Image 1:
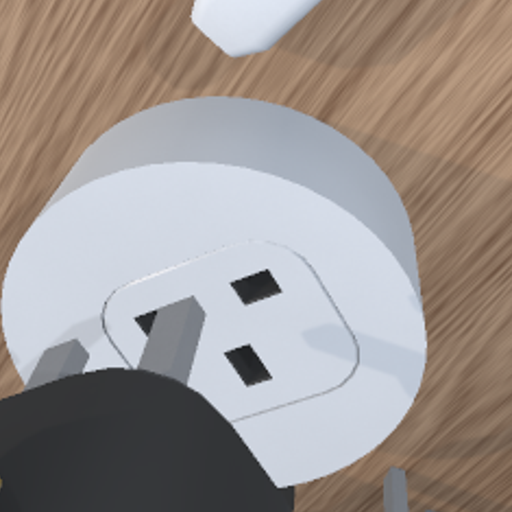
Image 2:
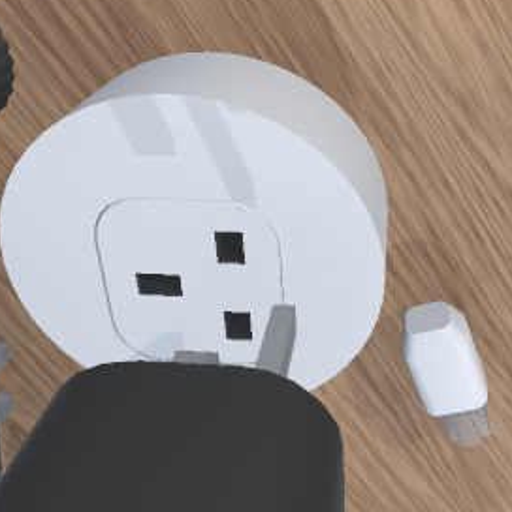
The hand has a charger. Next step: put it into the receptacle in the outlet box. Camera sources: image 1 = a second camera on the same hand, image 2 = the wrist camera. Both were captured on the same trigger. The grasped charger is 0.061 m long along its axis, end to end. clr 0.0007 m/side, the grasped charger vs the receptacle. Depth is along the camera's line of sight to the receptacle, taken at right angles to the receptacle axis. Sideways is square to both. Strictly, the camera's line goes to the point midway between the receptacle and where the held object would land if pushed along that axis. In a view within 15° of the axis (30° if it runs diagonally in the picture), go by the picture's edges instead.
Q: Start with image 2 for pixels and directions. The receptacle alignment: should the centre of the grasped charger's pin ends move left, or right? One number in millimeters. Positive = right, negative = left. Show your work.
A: Tip at (238, 359), receptacle at (192, 286)
Gap along the axis ≈ 19.2 mm
Pushed straight in, it lands at (262, 285)
Its miss has a component of 64.8 px right
Scale that way ≈ 4.53 px/mm
Offset = 64.8 / 4.53 = 14.3 mm
So: -14.3
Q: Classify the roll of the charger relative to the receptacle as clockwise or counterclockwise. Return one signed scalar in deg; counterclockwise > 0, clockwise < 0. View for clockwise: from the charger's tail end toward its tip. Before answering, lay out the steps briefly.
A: Across its tip, its midline runs from (178, 356) to (299, 362)
Matched to the receptacle, that would run from (178, 356) to (299, 362)
So it's rolled about 0°
So: 0
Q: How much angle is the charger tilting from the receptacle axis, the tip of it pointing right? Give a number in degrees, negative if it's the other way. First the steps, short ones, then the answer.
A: Tip at (238, 359)
20 mm back along its center line: (202, 470)
If it were straight, that would be at (202, 470)
The difference has a component of 0.0 px right
At about 6.48 px/mm, that's 0.0 / 6.48 = 0.0 mm
Its tail end leans asin(0.0 / 20) = 0° that way
So: 0
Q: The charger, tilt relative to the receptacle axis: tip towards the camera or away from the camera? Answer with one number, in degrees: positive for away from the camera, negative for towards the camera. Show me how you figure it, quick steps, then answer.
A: Tip at (238, 359)
20 mm back along its center line: (202, 470)
If it were straight, that would be at (202, 470)
The difference has a component of 0.0 px towards the camera
At about 4.3 px/mm, that's 0.0 / 4.3 = 0.0 mm
Its tail end leans asin(0.0 / 20) = 0° that way
So: 0
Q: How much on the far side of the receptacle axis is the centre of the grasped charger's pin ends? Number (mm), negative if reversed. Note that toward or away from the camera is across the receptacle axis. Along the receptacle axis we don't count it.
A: -7.2
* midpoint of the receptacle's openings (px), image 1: (230, 339)
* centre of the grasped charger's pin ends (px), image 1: (155, 370)
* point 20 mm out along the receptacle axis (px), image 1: (209, 437)
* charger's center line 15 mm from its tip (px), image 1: (124, 463)
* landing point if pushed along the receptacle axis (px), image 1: (184, 283)
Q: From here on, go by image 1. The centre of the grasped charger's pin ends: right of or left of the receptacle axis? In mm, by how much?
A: 11.5 mm left
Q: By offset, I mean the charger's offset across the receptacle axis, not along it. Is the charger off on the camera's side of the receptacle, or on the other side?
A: the camera's side
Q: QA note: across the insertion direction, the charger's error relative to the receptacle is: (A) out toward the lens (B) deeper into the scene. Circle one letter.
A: A
